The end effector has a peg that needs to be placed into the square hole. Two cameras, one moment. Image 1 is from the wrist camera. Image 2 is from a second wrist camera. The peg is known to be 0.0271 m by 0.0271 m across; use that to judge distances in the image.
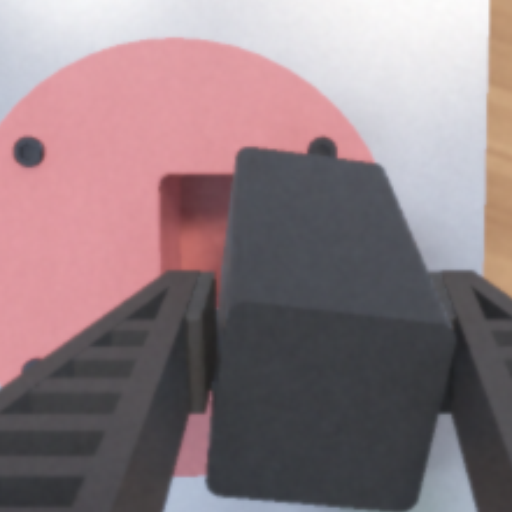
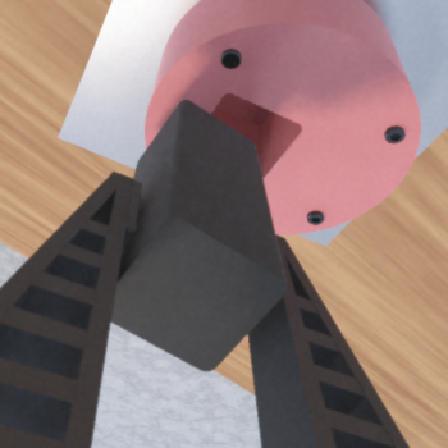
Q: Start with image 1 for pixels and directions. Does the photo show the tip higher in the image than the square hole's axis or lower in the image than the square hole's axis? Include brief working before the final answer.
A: Tip at x=302, y=225, square hole at x=230, y=245
Gap along the axis ≈ 10.8 mm
Pushed straight in, it lands at x=302, y=222
Its miss has a component of 23.5 px up in the image
Scale that way ≈ 5.16 px/mm
Offset = 23.5 / 5.16 = 4.6 mm
So: higher

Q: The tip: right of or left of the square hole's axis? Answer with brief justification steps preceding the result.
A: Tip at x=302, y=225, square hole at x=230, y=245
Gap along the axis ≈ 10.8 mm
Pushed straight in, it lands at x=302, y=222
Its miss has a component of 72.1 px right
Scale that way ≈ 5.17 px/mm
Offset = 72.1 / 5.17 = 13.9 mm
So: right

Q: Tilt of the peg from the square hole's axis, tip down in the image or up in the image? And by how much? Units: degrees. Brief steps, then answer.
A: Tip at x=302, y=225
50 mm back along its center line: x=319, y=354
If it were straight, that would be at x=299, y=250
The difference has a component of 106.2 px down in the image
At about 7.44 px/mm, that's 106.2 / 7.44 = 14.3 mm
Its rear end leans asin(14.3 / 50) = 17° that way, so its tip points up in the image
So: up, 17°

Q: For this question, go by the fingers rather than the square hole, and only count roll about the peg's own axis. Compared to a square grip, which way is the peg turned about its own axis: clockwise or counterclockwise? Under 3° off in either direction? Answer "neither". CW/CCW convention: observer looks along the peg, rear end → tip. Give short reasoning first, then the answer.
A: Across its tip, its midline runs from x=227, y=216 to x=374, y=234
Square in the fingers, that would run from x=227, y=227 to x=376, y=224
So it's rolled about 9° clockwise
So: clockwise

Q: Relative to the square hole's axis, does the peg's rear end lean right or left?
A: right

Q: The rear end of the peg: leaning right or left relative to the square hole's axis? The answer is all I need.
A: right

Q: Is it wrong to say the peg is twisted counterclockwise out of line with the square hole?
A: Yes
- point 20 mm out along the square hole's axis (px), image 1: x=221, y=255
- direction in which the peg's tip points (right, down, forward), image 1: [-0.06, -0.40, 0.92]
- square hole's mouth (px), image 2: x=244, y=140
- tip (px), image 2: x=195, y=155
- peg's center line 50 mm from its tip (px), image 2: x=193, y=253
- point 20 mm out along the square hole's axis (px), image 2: x=243, y=184
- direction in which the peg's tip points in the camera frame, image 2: [0.02, -0.37, 0.93]
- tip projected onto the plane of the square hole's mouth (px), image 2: x=199, y=133

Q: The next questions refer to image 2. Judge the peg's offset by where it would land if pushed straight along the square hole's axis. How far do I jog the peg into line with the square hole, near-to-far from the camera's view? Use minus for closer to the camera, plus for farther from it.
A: +1.3 mm

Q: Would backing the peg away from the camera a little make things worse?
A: No
